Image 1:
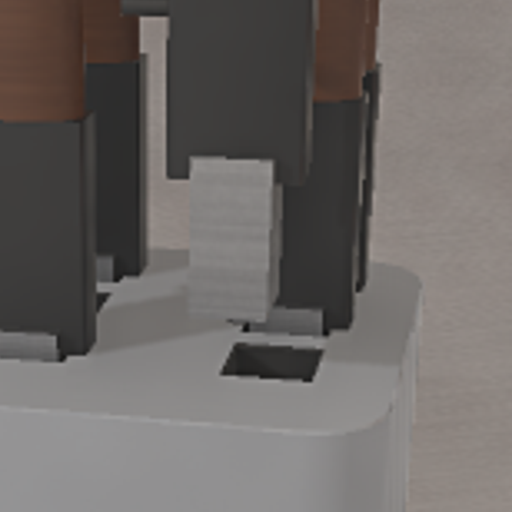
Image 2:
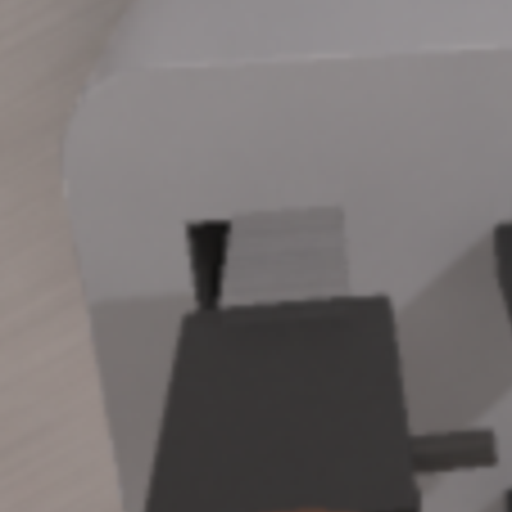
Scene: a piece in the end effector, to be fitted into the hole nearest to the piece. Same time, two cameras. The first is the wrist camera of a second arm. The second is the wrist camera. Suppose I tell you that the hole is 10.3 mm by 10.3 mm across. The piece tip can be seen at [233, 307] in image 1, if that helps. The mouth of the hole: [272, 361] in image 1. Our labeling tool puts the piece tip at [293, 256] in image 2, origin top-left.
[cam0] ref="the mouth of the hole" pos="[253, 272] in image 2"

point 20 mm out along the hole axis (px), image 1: [279, 196]
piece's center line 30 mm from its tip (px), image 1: [241, 39]
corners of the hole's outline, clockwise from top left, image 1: [237, 343], [321, 349], [310, 380], [223, 374]
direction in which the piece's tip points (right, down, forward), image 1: [0.02, 0.86, 0.51]
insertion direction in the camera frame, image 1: [0.02, 0.86, 0.51]
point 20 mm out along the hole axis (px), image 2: [244, 377]
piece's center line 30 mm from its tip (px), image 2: [288, 440]
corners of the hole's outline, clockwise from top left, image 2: [189, 226], [305, 216], [315, 316], [203, 326]
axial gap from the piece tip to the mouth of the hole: 8.3 mm
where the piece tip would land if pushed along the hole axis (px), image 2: [294, 219]
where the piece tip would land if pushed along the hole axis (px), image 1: [231, 374]
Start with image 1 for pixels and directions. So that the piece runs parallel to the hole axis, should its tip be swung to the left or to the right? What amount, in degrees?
0.0 degrees
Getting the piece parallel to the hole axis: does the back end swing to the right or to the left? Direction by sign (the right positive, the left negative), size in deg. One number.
0.0
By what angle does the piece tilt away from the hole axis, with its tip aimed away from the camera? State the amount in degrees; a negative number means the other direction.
0.0
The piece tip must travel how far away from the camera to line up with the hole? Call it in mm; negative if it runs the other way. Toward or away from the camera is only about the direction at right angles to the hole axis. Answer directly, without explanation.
4.3
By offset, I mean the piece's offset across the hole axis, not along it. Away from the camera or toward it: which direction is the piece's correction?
Away from the camera.
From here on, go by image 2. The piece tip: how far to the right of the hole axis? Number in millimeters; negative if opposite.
3.3
